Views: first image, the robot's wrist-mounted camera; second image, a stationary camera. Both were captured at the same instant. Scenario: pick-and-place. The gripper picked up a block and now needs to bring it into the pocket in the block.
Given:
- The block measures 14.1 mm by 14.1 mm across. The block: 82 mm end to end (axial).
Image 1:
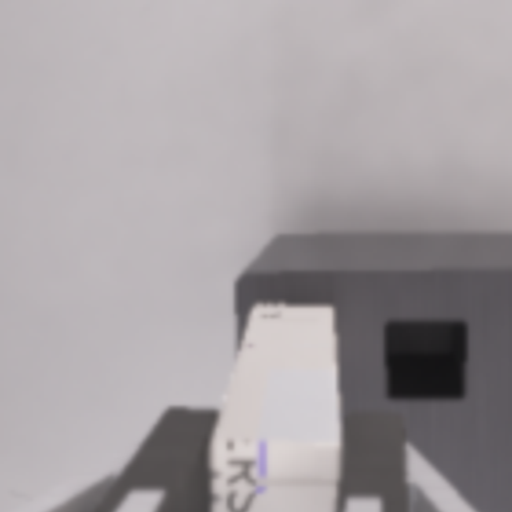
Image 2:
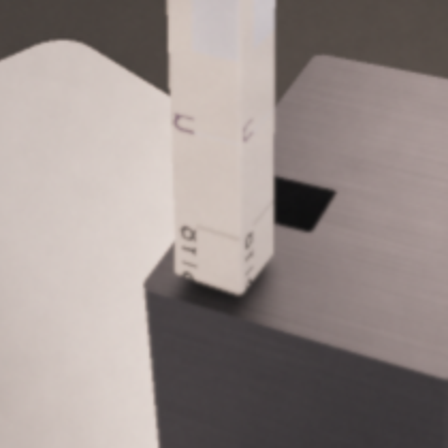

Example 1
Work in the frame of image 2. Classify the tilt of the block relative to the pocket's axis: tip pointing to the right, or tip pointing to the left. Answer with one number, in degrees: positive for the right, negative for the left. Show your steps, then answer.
Tip at (224, 263)
50 mm back along its center line: (222, 28)
If it were straight, that would be at (211, 34)
The difference has a component of 10.1 px to the right
At about 5.79 px/mm, that's 10.1 / 5.79 = 1.7 mm
Its rear end leans asin(1.7 / 50) = 2° that way, so its tip points to the left
Answer: -2
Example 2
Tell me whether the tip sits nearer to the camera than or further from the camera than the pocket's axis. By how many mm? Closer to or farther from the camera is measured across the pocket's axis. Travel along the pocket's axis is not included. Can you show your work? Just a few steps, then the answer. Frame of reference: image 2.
Image 2: tip at (224, 263), pocket at (290, 203)
Image 1: tip at (292, 344), pocket at (426, 360)
Let g be the gap along the axis, d the offset away from image 2's camera, and s the offset to the right in image 2
s ≈ -13.4 mm
In image 2 it looks -11.1 mm out along the axis: 0.79 g + 0.61 d + 0.02 s = -11.1
In image 1 it looks -23.0 mm across the axis (right is positive): 0.97 d + 0.25 s = -23.0
Solving: g = 1.9 mm, d = -20.3 mm
Answer: Nearer, 20.3 mm
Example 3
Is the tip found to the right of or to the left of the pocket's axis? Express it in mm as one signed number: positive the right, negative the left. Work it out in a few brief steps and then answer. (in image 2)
Tip at (224, 263), pocket at (290, 203)
Gap along the axis ≈ 1.9 mm
Pushed straight in, it lands at (224, 271)
Its miss has a component of 68.3 px to the left
Scale that way ≈ 5.1 px/mm
Offset = 68.3 / 5.1 = 13.4 mm
Answer: -13.4
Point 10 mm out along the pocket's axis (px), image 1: (428, 372)
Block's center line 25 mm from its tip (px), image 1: (288, 377)
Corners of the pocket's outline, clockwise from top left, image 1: (384, 320), (467, 319), (466, 399), (385, 400)
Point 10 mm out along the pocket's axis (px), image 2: (289, 162)
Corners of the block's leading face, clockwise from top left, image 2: (208, 233), (274, 253), (241, 296), (173, 273)
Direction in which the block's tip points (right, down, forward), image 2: [0.02, 0.91, 0.41]
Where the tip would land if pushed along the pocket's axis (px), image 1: (293, 342)
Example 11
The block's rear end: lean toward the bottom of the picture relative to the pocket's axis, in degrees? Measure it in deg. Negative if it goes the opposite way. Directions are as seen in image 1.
+1
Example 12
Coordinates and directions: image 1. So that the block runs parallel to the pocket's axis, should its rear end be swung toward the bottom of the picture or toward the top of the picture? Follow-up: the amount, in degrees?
Up, 1°
